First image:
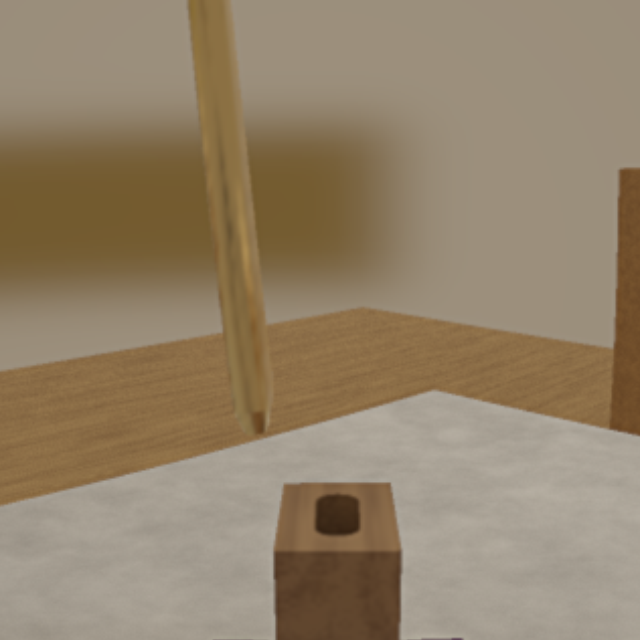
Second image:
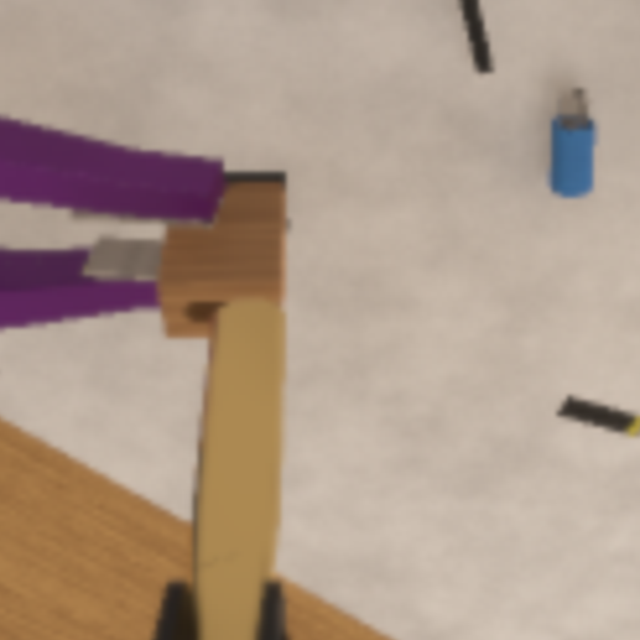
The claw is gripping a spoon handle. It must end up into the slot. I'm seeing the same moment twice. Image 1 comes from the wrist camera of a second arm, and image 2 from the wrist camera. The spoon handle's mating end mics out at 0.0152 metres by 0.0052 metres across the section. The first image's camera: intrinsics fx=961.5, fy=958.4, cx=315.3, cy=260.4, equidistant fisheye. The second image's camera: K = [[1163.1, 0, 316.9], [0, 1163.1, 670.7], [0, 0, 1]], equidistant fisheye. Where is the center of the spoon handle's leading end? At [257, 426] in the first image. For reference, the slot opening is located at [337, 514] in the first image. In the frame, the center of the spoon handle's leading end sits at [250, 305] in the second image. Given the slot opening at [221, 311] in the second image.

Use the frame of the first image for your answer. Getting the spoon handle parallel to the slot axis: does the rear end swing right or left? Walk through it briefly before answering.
Leading end at [257, 426]
50 mm back along its center line: [217, 78]
If it were straight, that would be at [251, 75]
The difference has a component of 33.6 px left
At about 7.16 px/mm, that's 33.6 / 7.16 = 4.7 mm
Its rear end leans asin(4.7 / 50) = 5° that way, so its leading end points right
Final answer: right
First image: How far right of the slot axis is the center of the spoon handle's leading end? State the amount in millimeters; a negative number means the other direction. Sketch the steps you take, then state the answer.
Leading end at [257, 426], slot at [337, 514]
Gap along the axis ≈ 10.8 mm
Pushed straight in, it lands at [259, 495]
Its miss has a component of 77.7 px left
Scale that way ≈ 7.0 px/mm
Offset = 77.7 / 7.0 = 11.1 mm
Final answer: -11.1
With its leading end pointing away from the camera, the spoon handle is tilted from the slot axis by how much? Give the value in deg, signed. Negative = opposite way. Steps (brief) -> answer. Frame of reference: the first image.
If it were straight, the spoon handle would be seen about 74° from end-on
It's seen about 75° from end-on
Its rear end leans 75 - 74 = 1° away from the camera, so its leading end points toward the camera
Final answer: -1
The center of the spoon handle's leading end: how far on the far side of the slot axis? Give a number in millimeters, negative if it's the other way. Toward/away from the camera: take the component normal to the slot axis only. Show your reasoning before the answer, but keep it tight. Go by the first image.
The first image: leading end at [257, 426], slot at [337, 514]
The second image: leading end at [250, 305], slot at [221, 311]
Let g be the gap along the axis, d the offset away from the first image's camera, and s the offset to the right in the first image
s ≈ -11.1 mm
In the first image it looks 12.8 mm out along the axis: 0.93 g + 0.36 d + 0.02 s = 12.8
In the second image it looks 5.7 mm across the axis (right is positive): 0.98 d + 0.19 s = 5.7
Solving: g = 10.9 mm, d = 8.0 mm
Final answer: 8.0
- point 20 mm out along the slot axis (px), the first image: [336, 375]
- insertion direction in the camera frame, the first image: [0.01, 0.99, 0.11]
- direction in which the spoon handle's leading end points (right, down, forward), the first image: [0.11, 0.99, 0.10]
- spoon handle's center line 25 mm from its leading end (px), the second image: [244, 385]
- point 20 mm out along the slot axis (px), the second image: [215, 377]
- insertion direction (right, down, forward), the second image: [0.01, -0.87, 0.49]
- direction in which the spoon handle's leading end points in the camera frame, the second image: [0.00, -0.82, 0.57]
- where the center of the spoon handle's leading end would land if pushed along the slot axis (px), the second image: [252, 271]
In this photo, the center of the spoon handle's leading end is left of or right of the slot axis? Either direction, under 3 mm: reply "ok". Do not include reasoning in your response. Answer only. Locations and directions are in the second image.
right
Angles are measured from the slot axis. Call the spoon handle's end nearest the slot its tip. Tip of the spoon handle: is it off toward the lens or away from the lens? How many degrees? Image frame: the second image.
Away from the lens, 5°
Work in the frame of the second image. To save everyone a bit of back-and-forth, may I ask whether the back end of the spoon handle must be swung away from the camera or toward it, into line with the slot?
Away
